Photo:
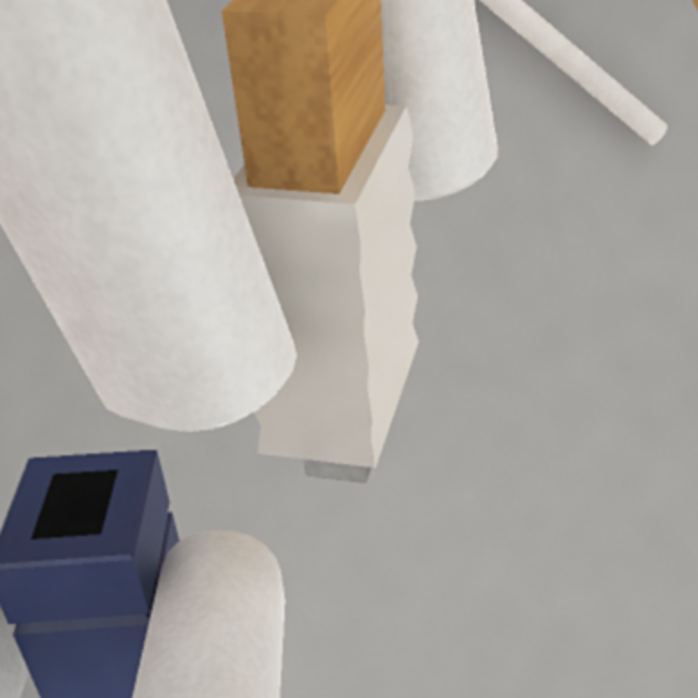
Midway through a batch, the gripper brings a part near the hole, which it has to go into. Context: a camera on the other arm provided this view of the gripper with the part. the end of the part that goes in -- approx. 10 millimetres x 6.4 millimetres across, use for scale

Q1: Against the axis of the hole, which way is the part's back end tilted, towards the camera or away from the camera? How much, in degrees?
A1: 3.7 degrees towards

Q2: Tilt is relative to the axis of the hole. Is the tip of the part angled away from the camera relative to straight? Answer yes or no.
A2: yes

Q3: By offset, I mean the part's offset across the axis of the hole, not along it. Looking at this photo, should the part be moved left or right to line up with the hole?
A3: It should be moved left.

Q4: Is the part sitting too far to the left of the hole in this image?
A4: No

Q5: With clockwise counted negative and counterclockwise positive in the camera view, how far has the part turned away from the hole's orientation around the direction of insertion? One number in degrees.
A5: -16.0°

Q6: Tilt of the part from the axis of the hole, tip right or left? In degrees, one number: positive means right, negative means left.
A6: 0.8

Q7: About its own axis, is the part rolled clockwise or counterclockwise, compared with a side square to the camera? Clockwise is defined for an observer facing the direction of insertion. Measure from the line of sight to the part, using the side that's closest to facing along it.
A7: clockwise

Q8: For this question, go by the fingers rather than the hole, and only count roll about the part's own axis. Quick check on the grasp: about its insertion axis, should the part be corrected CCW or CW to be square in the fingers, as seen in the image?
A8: CW
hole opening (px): (76, 503)
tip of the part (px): (348, 449)
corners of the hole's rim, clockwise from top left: (52, 473), (118, 469), (101, 534), (30, 539)
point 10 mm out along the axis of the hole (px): (51, 427)
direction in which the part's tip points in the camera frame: [0.01, 0.73, 0.68]
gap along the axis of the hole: 5.4 mm
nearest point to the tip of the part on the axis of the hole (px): (63, 463)
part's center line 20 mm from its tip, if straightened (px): (333, 275)
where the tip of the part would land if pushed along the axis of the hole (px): (351, 488)
